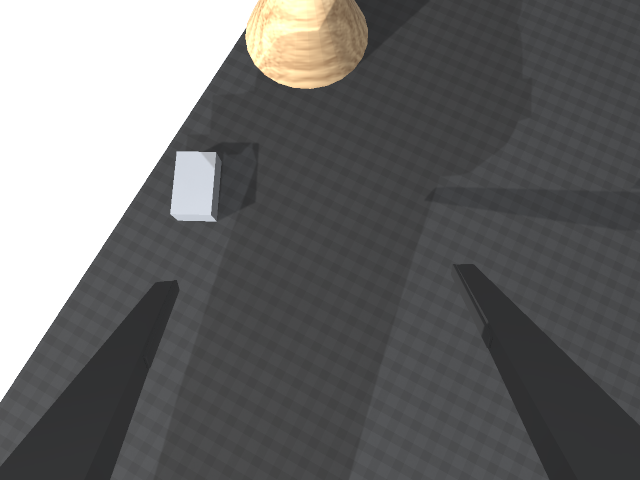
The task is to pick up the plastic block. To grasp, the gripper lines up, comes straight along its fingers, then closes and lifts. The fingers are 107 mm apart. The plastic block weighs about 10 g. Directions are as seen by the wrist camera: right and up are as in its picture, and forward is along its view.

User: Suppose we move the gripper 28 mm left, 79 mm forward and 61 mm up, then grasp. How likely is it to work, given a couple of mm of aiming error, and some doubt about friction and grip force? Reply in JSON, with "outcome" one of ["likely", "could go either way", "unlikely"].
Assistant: {"outcome": "could go either way"}
